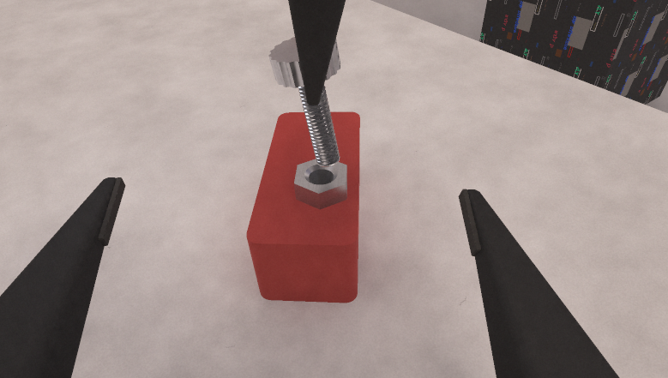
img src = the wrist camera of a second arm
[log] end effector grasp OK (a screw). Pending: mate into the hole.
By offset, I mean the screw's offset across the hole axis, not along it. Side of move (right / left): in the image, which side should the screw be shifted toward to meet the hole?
Left
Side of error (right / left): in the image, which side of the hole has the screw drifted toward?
Right
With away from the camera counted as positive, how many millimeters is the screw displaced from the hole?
-2.6 mm
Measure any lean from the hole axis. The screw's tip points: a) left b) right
b
